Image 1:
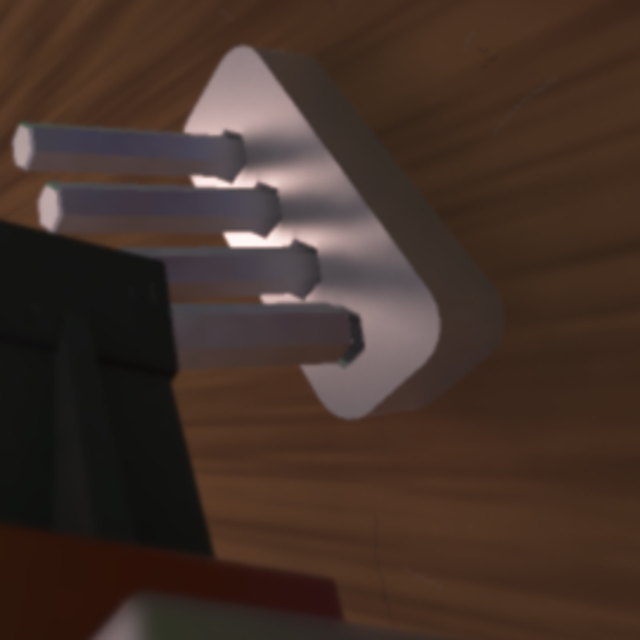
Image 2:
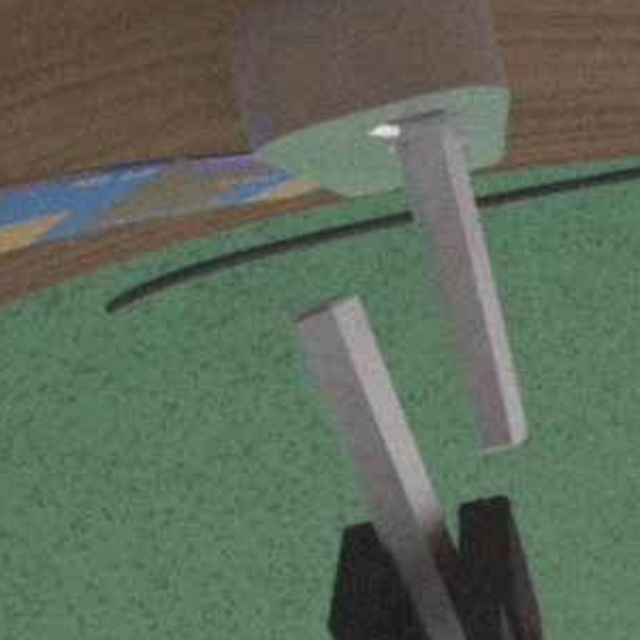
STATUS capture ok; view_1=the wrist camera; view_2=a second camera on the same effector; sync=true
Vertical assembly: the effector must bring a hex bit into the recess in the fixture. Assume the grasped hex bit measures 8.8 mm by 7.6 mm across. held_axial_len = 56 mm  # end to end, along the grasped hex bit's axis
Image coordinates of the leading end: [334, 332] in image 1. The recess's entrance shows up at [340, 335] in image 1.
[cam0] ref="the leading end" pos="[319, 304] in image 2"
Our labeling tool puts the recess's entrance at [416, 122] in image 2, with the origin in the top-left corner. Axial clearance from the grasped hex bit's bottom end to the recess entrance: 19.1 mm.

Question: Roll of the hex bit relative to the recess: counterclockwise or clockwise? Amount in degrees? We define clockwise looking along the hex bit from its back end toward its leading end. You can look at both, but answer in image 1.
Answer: counterclockwise, 3°

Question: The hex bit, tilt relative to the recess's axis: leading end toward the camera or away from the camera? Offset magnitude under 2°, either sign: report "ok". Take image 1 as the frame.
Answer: toward

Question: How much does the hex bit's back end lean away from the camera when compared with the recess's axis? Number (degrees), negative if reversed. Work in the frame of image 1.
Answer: 8

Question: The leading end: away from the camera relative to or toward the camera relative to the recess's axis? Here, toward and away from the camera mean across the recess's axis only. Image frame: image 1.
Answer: toward

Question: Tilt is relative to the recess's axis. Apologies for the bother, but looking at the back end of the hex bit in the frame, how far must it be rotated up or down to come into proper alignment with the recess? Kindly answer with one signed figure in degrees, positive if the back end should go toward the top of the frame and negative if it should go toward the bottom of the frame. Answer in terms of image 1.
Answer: -3°

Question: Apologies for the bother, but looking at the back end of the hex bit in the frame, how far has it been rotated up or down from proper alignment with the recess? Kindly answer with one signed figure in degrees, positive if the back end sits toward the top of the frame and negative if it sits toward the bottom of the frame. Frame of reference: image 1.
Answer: +3°

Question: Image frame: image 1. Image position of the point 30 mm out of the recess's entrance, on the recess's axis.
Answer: [198, 347]

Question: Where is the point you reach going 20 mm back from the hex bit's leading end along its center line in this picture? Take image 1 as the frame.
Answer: [209, 336]

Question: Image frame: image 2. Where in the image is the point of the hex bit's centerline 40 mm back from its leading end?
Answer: [438, 593]

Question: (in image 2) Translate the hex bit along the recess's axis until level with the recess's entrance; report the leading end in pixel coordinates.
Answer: [278, 145]

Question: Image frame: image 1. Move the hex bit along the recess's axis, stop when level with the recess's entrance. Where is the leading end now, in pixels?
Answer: [426, 325]
